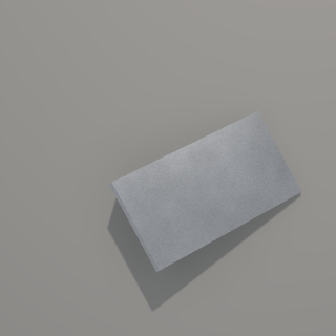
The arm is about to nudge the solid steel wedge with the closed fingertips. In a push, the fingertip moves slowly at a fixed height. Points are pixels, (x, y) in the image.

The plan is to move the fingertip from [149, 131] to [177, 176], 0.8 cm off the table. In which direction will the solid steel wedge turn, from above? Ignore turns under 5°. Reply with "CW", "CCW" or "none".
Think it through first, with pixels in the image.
In the image, it goes mostly down.
The center of mass is at [190, 198].
The push's line passes through the center of mass.
Pushing down, through the center of mass, slides it with almost no turn.
Answer: none
